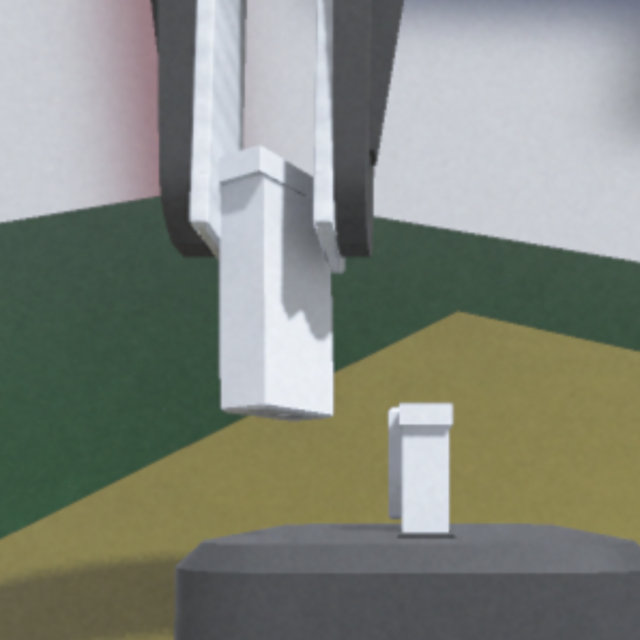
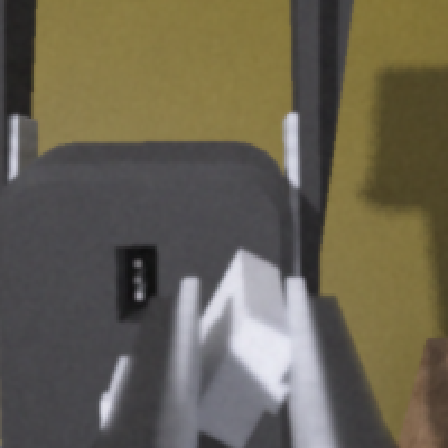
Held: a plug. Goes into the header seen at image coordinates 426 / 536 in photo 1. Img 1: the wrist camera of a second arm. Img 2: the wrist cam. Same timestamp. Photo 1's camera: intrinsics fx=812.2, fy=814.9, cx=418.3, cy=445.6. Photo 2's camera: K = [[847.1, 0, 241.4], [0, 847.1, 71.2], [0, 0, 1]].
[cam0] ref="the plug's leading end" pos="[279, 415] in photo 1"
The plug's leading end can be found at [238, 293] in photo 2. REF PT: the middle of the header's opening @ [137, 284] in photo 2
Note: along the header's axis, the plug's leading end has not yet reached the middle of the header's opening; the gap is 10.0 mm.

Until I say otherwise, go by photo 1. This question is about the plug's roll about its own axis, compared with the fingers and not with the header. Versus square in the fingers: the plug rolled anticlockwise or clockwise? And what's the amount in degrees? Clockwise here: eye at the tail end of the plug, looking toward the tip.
29° clockwise
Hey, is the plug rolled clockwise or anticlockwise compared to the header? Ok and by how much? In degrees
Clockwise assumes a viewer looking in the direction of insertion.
29° clockwise
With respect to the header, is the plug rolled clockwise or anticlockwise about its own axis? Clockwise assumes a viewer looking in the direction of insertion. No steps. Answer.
clockwise
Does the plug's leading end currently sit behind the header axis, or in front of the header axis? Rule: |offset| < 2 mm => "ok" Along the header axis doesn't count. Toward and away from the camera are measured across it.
ok
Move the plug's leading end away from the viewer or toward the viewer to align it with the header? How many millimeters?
1.5 mm away
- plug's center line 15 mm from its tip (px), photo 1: [277, 237]
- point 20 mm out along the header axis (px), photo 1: [426, 302]
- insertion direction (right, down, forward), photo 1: [0.00, 1.00, -0.06]
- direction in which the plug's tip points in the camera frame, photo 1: [0.02, 1.00, -0.08]
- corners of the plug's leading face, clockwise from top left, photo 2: [240, 247], [277, 267], [237, 338], [200, 320]
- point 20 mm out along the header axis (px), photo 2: [111, 356]
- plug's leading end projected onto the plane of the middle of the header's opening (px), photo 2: [239, 263]
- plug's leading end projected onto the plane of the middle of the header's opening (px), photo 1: [278, 537]
